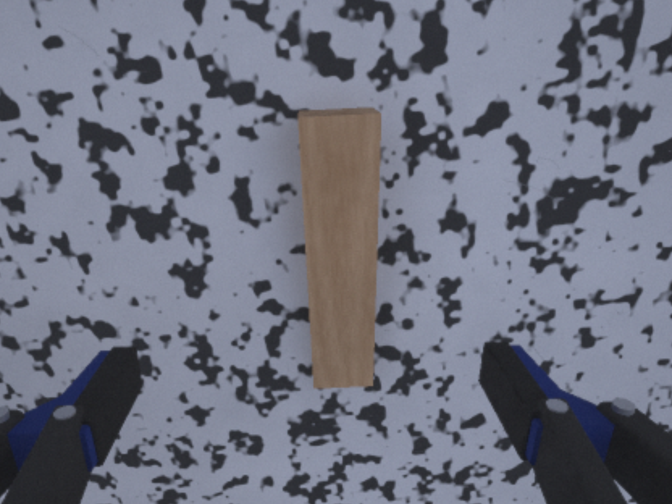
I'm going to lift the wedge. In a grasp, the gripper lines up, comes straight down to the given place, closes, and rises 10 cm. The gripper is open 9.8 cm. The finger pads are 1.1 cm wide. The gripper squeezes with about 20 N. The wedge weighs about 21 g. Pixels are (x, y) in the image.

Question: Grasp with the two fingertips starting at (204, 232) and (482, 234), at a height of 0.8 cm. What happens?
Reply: It's held firmly, and lifts cleanly.
